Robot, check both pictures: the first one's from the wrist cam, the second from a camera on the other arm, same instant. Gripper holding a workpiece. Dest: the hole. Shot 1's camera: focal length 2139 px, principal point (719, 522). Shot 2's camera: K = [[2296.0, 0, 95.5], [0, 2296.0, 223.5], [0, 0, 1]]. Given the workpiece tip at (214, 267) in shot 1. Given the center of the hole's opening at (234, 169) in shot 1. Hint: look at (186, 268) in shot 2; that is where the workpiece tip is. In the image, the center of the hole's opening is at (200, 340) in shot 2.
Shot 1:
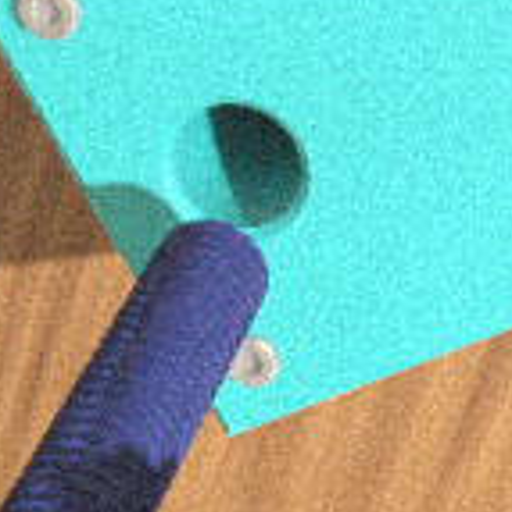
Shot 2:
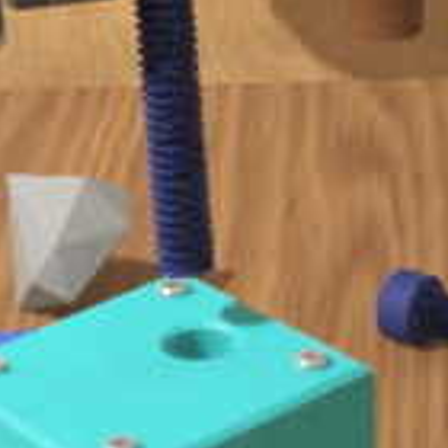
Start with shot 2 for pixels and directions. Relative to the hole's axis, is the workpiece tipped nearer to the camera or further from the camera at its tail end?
further
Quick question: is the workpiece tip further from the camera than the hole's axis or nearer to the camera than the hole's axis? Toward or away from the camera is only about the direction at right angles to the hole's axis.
further
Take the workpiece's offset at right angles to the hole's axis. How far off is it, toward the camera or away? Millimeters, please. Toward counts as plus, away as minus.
-3.9 mm
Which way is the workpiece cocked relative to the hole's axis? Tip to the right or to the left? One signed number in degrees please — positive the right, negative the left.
0
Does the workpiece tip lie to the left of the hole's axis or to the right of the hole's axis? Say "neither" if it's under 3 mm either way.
neither
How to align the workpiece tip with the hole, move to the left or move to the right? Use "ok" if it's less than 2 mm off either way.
ok
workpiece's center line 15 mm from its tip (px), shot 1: (154, 376)
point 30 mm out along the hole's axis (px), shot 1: (114, 337)
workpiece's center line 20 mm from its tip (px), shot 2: (174, 123)
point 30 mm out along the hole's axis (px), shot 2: (184, 130)
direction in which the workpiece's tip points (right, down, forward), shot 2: [0.09, 0.94, 0.33]
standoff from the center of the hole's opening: 8.7 mm
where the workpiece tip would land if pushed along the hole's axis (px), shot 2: (191, 327)
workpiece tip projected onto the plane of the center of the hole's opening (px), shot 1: (244, 222)
